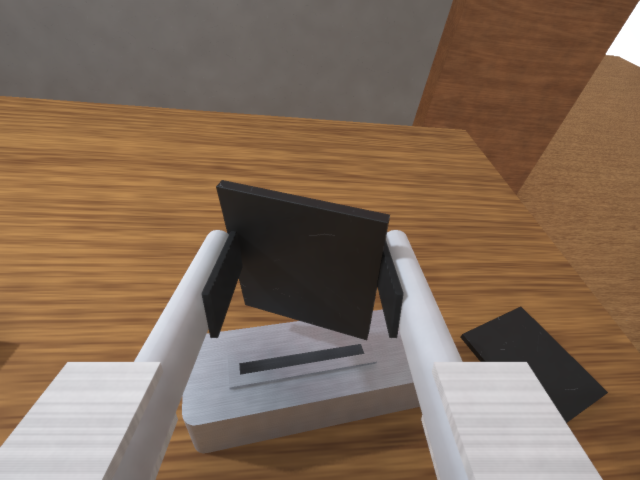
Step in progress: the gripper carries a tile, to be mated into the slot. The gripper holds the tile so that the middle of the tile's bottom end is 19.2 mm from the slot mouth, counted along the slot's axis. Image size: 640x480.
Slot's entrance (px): [303, 358]
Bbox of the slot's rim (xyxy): [239, 343, 364, 374]
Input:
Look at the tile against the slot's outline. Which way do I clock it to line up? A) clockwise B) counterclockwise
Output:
B
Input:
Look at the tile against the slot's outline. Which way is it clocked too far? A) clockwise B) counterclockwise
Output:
A
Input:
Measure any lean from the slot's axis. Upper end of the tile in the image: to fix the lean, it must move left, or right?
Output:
right
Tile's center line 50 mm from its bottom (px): [300, 236]
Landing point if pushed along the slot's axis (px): [301, 340]
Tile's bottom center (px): [305, 318]
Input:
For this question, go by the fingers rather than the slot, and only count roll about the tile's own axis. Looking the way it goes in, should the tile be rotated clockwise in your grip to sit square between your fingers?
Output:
No
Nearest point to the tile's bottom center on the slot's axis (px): [308, 336]
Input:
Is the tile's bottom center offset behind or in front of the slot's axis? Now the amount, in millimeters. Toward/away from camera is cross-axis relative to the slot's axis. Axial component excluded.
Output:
Behind, 8.6 mm
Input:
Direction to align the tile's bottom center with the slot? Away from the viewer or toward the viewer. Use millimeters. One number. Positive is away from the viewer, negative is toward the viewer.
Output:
-8.6
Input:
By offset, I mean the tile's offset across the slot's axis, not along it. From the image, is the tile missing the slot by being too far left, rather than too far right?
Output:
Yes
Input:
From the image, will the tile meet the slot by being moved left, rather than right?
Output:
No
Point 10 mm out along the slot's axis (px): [305, 347]
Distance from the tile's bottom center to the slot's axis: 9.0 mm
